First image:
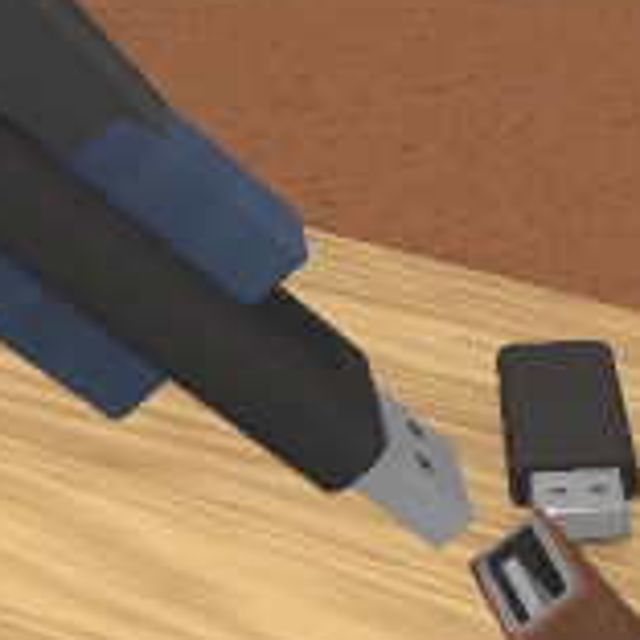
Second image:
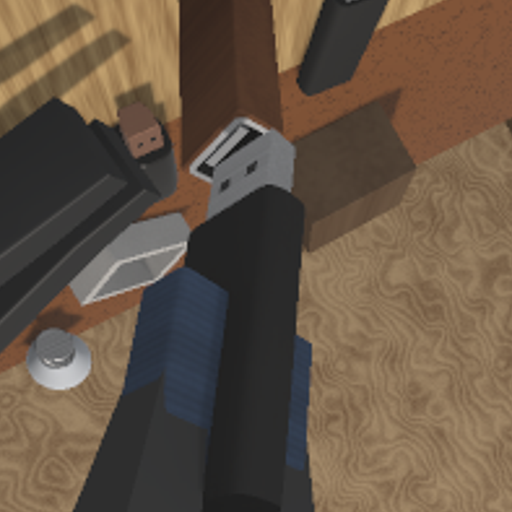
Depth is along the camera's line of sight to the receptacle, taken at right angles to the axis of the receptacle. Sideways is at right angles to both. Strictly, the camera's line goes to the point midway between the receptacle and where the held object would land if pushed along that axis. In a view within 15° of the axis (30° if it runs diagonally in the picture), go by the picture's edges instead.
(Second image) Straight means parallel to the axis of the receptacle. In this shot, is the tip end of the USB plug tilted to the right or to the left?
It's tilted to the right.
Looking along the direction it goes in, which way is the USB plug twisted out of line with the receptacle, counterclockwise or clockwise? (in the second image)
It's twisted 8° clockwise out of line.
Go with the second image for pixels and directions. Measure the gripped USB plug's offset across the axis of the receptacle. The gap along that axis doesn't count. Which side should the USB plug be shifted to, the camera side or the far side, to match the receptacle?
The far side, 7 mm.
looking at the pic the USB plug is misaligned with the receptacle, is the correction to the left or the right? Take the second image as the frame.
to the left
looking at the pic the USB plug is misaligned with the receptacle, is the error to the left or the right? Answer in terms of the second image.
to the right
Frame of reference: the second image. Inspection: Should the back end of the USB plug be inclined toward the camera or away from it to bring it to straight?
The back end should be inclined 3° away from the camera.
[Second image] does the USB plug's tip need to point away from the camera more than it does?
no
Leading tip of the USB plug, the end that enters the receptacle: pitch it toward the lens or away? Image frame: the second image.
Toward the lens
